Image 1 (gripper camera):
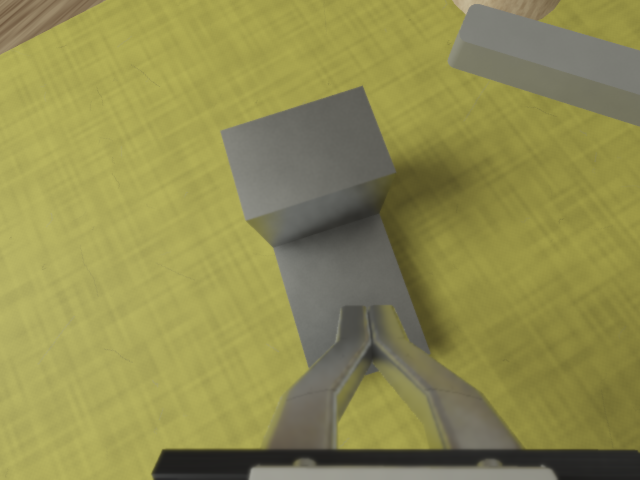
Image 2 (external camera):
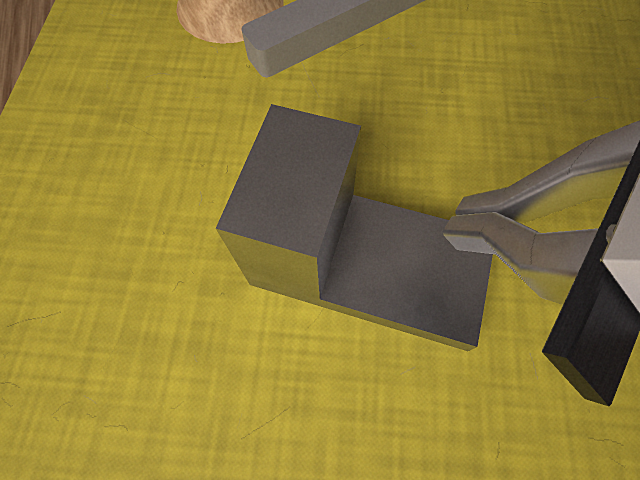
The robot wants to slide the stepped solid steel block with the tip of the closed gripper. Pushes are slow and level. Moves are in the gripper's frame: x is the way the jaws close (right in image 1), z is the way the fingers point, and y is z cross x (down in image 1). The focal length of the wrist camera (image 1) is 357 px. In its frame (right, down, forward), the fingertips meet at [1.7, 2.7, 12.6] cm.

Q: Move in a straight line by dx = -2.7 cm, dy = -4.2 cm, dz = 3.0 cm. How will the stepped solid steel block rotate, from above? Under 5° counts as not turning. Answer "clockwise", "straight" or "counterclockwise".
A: clockwise

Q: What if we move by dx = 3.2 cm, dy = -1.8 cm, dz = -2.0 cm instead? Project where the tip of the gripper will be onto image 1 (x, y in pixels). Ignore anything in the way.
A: [489, 305]

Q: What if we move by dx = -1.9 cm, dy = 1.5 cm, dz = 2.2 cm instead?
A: [317, 316]

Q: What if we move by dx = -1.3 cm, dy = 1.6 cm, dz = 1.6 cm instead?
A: [331, 327]

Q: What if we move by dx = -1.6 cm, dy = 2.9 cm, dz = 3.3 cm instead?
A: [327, 327]
